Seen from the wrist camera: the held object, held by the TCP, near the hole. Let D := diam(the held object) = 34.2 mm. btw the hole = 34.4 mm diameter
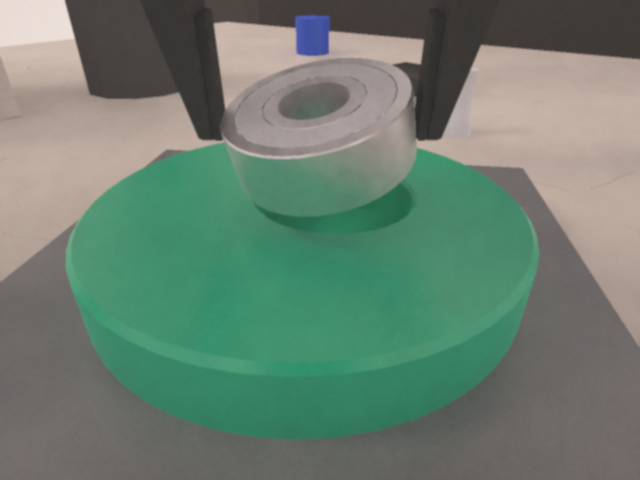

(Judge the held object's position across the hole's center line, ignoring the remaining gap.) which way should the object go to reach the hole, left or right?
right
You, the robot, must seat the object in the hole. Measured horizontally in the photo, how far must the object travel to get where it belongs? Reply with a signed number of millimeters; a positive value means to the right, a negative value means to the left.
+1.8 mm
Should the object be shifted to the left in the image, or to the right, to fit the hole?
It should be shifted to the right.
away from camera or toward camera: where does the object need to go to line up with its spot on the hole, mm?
away from camera, 8.0 mm
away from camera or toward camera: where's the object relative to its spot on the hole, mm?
toward camera, 8.0 mm
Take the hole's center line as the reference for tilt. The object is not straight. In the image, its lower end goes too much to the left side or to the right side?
right
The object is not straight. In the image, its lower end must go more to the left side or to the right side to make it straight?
left
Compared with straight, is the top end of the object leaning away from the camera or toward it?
Toward
